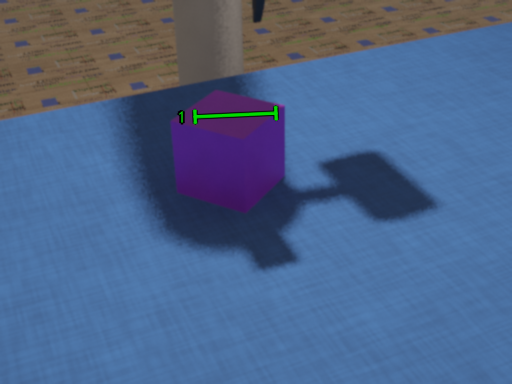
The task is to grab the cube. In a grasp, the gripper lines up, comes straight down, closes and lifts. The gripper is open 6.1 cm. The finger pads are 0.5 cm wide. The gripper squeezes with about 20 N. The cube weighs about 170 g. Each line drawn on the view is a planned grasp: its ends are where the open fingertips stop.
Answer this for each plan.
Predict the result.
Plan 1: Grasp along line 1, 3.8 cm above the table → It slips out as the fingers close.
